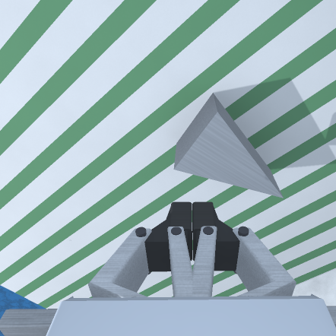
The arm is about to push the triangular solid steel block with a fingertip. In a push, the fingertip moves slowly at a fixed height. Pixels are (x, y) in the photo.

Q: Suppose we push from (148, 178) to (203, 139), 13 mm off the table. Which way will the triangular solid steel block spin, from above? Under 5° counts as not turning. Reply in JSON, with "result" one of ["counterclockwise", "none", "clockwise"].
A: {"result": "clockwise"}
